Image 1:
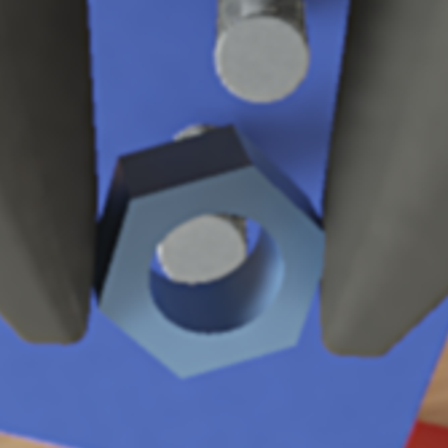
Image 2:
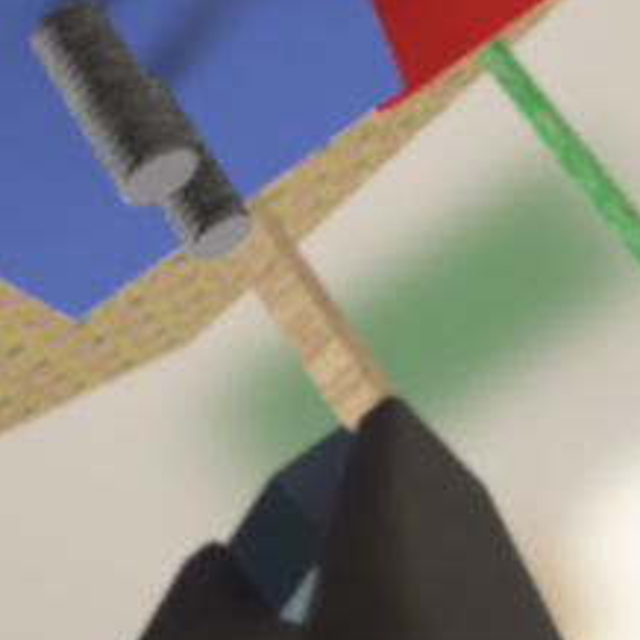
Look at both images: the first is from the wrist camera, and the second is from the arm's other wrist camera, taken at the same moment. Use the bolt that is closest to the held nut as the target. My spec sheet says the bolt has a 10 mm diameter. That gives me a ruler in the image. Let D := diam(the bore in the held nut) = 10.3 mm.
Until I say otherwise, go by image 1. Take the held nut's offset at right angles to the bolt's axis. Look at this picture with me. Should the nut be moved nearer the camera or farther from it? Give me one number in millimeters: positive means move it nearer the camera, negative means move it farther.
+1 mm

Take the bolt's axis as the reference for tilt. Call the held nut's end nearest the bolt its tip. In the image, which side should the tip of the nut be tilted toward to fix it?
Right

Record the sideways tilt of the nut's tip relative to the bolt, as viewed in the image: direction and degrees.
Left, 10.9°

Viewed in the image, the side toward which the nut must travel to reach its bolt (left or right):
Right

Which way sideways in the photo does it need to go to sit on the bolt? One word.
right

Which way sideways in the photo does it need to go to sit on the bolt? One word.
right
